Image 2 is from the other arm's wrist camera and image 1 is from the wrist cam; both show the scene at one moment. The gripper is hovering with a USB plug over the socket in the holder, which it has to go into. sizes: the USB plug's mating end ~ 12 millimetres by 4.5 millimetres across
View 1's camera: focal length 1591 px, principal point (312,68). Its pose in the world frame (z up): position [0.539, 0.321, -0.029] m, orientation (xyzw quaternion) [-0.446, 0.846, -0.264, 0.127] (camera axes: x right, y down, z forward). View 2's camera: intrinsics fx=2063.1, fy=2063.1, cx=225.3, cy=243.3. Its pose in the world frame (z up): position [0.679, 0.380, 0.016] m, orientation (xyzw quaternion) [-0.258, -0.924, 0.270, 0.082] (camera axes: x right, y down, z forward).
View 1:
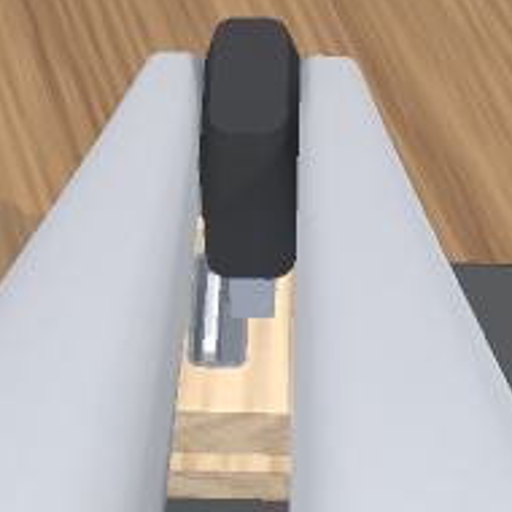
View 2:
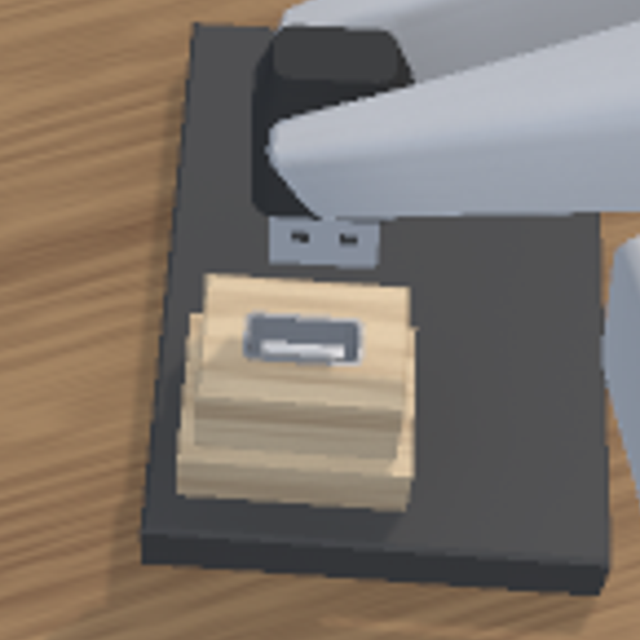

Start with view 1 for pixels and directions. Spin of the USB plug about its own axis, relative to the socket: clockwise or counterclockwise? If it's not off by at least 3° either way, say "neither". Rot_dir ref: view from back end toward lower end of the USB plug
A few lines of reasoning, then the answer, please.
Across its lower end, its midline runs from (233,266) to (276,267)
Matched to the socket, that would run from (233,266) to (276,267)
So it's rolled about 0°
Answer: neither

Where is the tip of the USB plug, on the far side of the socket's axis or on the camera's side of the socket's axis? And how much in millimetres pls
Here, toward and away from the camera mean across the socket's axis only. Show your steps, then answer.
View 1: lower end at (254,266), socket at (219,308)
View 2: lower end at (322,249), socket at (303,339)
Let g be the gap along the axis, d the offset away from view 1's camera, and s the offset to the right in view 1
s ≈ 4.0 mm
In view 1 it looks 4.0 mm out along the axis: 0.43 g + 0.9 d - 0.02 s = 4.0
In view 2 it looks 10.2 mm out along the axis: 0.5 g - 0.09 d + 0.86 s = 10.2
Solving: g = 13.2 mm, d = -1.8 mm
Answer: 1.8 mm to the camera's side
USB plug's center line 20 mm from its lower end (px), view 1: (252,166)
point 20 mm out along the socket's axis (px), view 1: (213,222)
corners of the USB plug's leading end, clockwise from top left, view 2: (270,229), (377,235), (375,269), (267,263)
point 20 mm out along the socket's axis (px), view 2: (312,245)
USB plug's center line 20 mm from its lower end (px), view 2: (329,145)
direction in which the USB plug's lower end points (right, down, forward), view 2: [0.00, 0.54, 0.84]
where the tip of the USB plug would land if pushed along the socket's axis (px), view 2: (316,309)
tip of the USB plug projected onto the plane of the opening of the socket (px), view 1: (256,320)
